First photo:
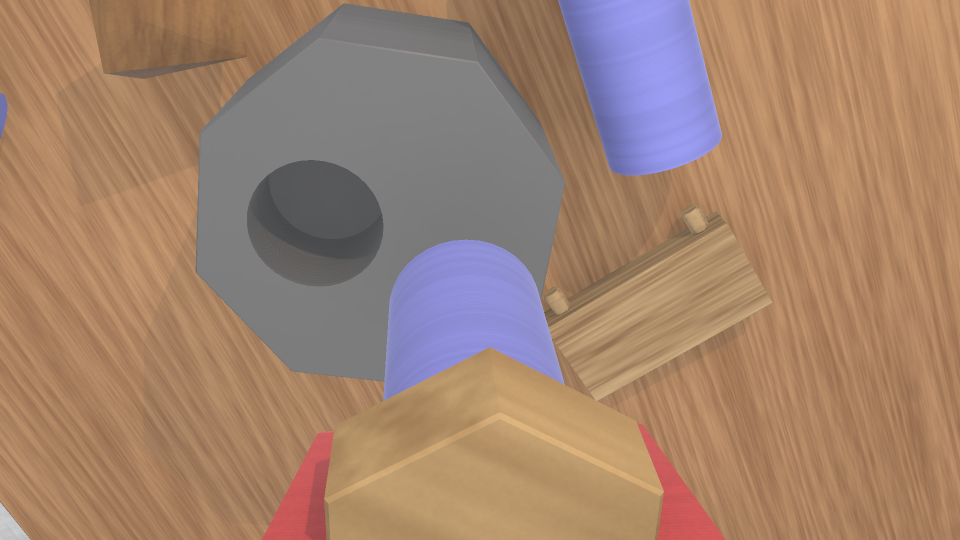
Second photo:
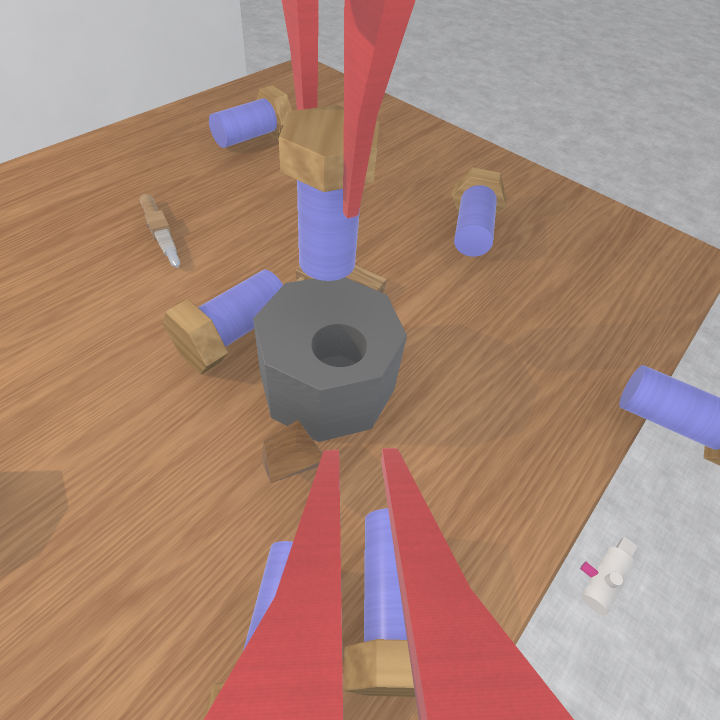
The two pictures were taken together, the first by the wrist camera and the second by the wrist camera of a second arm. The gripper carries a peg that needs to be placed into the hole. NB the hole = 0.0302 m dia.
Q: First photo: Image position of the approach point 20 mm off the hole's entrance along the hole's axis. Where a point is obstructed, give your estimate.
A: [303, 261]
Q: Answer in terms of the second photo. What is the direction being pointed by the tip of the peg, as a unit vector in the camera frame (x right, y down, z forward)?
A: [-0.07, 0.63, 0.77]
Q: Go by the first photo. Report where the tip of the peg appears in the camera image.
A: [464, 309]
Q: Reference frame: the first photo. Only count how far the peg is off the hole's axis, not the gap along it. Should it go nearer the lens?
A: Yes
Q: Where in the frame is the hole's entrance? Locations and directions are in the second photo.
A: [339, 344]
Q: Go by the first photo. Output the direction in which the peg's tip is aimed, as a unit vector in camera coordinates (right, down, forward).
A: [-0.07, -0.41, 0.91]
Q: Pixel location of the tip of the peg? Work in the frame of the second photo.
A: [327, 261]
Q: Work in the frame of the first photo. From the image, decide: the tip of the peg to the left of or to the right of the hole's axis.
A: right
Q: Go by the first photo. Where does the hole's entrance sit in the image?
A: [315, 225]
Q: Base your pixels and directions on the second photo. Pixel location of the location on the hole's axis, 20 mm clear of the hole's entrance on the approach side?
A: [341, 319]
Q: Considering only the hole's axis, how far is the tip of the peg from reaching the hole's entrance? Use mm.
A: 29.8 mm
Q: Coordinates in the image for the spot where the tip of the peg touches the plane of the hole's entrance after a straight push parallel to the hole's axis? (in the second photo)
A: [325, 301]
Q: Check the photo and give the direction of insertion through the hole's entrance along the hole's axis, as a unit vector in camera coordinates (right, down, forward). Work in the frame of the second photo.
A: [-0.08, 0.61, 0.79]
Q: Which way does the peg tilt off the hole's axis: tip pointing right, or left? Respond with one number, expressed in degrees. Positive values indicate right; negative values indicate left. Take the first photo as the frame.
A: -1.1
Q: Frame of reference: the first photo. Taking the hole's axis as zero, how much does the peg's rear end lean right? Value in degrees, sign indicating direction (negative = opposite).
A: 1.1
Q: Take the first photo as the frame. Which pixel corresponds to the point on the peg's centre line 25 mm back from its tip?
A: [472, 375]
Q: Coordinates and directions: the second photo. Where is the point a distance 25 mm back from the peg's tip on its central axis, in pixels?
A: [328, 222]
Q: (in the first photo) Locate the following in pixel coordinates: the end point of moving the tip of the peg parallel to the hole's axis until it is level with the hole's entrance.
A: [460, 250]
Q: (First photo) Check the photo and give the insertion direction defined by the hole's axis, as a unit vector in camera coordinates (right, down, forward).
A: [-0.05, -0.41, 0.91]
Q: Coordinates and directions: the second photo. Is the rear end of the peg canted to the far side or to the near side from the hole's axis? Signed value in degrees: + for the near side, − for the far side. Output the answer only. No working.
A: -1.1
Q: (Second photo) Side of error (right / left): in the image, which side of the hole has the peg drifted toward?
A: Left
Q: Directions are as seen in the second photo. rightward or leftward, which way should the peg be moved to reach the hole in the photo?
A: rightward
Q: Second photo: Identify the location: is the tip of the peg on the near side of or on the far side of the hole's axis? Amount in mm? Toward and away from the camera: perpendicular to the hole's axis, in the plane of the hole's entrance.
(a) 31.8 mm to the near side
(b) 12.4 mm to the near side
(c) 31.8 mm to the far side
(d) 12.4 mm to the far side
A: c
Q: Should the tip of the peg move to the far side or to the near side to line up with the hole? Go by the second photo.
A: near side
